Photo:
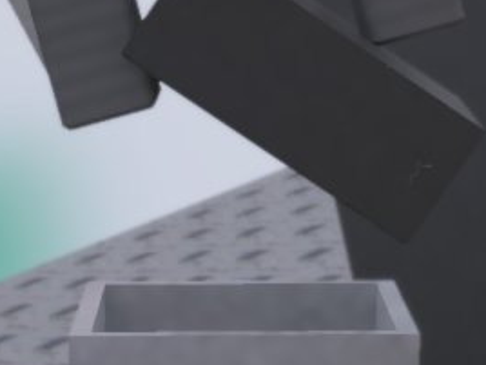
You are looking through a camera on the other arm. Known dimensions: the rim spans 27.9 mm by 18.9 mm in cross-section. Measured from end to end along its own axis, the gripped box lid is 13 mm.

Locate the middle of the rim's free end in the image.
x=242, y=306
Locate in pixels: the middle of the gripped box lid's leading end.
x=265, y=131
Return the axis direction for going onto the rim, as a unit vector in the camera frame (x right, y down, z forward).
[0.00, 1.00, 0.08]
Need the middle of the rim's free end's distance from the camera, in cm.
13.8 cm
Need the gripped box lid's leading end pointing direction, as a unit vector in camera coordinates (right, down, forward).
[-0.56, 0.82, 0.09]
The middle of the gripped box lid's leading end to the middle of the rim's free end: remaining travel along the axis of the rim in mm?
12.3 mm
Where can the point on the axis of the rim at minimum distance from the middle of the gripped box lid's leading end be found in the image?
x=243, y=163
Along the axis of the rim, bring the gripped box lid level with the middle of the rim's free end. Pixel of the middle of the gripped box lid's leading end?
x=264, y=257
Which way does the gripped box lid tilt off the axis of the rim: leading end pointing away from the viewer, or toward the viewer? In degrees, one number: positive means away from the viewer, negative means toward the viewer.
2
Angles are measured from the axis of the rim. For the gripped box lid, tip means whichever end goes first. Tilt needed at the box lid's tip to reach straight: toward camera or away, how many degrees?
Toward, 2°
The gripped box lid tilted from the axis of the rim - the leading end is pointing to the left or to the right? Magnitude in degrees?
34° left
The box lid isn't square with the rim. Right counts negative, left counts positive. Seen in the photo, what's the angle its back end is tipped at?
-34°
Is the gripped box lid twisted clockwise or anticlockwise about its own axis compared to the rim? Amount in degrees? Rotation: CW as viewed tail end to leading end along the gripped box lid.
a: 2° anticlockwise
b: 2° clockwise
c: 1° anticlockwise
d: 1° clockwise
b
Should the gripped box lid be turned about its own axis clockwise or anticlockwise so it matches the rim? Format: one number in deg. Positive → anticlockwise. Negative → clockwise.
2
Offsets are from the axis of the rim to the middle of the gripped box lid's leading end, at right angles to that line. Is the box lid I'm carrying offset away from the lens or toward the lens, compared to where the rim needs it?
It's offset away from the lens.
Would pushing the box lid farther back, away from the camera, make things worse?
Yes
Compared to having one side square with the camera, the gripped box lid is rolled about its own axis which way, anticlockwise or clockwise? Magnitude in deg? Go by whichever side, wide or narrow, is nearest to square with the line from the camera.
5° anticlockwise
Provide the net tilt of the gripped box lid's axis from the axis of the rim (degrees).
34
